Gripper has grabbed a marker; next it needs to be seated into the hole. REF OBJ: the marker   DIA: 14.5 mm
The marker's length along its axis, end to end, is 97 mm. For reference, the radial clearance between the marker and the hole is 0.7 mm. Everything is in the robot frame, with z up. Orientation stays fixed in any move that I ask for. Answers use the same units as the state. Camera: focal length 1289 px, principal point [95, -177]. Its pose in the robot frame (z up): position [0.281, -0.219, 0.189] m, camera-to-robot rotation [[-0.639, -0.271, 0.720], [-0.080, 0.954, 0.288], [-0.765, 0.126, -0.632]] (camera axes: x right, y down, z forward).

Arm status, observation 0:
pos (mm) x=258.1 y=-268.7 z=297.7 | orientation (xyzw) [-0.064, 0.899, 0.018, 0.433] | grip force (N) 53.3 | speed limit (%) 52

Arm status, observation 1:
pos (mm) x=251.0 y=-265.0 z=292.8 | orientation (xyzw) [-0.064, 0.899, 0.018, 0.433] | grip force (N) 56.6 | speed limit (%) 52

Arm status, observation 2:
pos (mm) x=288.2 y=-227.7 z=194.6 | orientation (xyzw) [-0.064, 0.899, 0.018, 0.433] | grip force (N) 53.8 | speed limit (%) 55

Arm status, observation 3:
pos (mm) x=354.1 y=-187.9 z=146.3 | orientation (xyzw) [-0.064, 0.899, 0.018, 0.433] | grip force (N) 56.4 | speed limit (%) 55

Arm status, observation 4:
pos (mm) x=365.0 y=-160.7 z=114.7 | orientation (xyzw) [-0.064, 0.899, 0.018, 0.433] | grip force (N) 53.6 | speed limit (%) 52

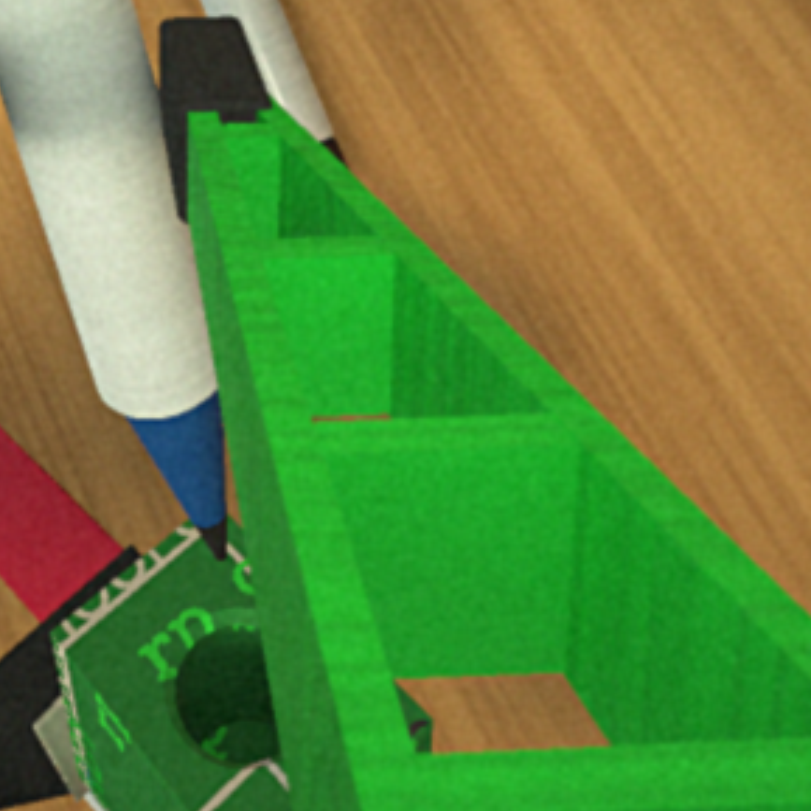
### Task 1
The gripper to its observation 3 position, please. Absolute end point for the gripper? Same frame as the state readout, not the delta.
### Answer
x=354.1 y=-187.9 z=146.3
